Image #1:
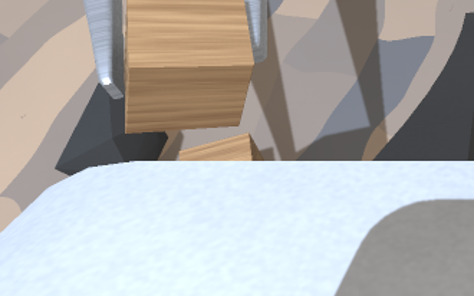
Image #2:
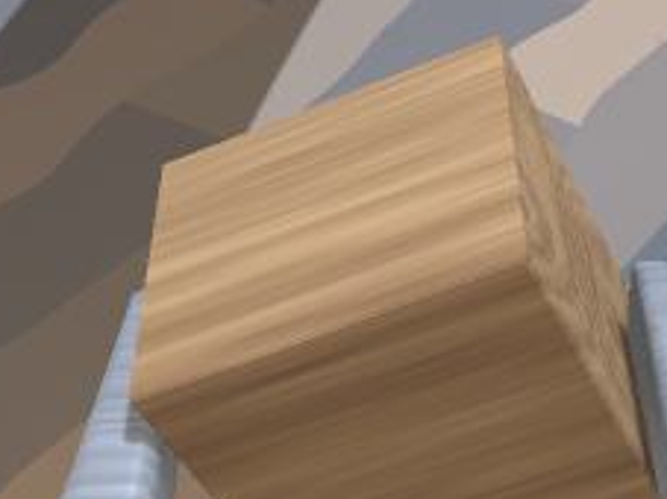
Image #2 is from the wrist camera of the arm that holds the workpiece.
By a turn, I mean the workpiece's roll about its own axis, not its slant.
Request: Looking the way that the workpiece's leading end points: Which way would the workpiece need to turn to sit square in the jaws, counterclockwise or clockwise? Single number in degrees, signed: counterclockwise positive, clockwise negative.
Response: -23
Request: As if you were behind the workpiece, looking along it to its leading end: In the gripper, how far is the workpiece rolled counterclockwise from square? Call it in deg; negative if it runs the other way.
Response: +23
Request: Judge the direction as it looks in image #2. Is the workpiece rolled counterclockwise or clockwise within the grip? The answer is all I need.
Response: counterclockwise
